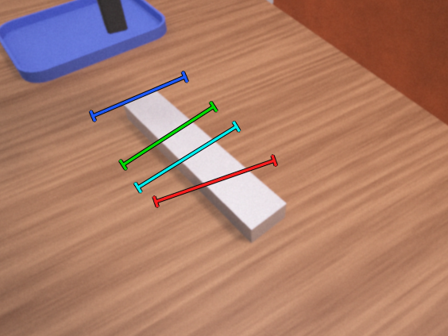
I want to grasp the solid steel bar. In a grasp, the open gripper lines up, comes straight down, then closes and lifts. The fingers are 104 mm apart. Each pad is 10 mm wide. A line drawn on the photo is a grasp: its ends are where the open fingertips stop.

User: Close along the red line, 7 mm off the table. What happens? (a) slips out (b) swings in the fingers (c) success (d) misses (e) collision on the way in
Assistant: b
